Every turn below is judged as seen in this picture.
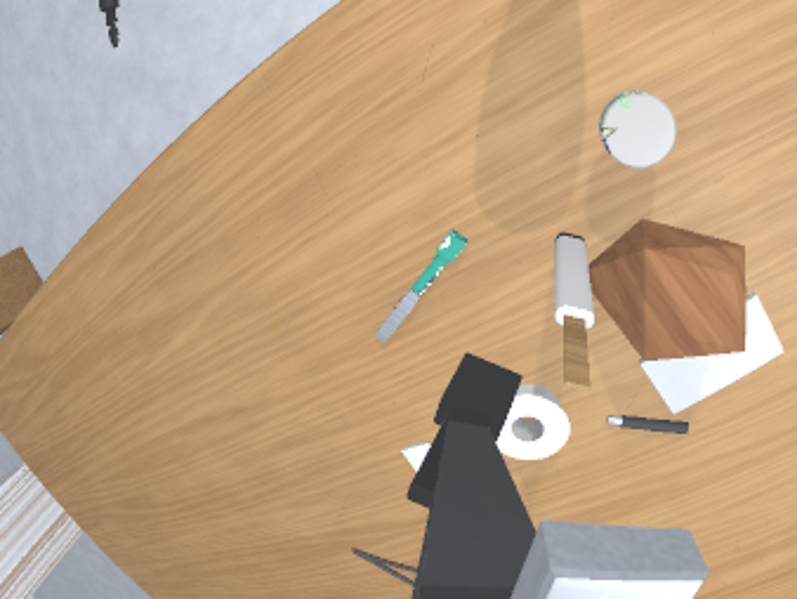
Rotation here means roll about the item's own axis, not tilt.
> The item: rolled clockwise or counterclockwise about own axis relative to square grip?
clockwise
